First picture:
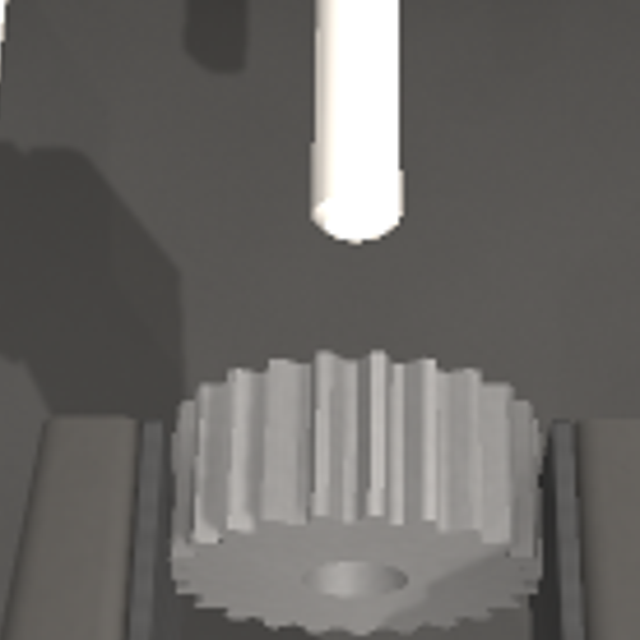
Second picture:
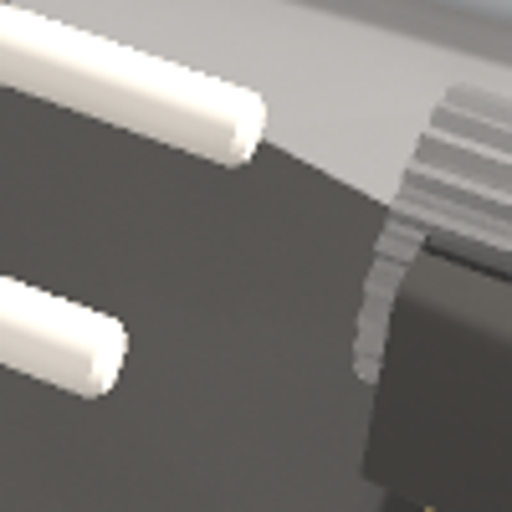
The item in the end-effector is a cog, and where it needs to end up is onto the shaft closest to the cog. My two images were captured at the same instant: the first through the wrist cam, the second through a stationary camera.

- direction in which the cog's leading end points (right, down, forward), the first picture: [0.01, -0.86, 0.51]
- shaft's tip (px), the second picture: (254, 134)
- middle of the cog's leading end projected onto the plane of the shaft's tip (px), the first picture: (358, 252)
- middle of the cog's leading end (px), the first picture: (357, 427)
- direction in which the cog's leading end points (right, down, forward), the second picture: [-0.87, -0.28, 0.40]
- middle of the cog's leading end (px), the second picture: (410, 229)
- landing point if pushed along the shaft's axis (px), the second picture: (249, 171)
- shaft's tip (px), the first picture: (356, 226)
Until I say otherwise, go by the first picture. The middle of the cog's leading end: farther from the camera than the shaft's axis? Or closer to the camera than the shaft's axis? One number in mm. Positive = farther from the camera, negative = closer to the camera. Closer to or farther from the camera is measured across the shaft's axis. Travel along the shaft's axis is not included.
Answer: 3.6
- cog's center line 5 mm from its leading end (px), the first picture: (356, 506)
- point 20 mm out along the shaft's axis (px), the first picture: (354, 535)
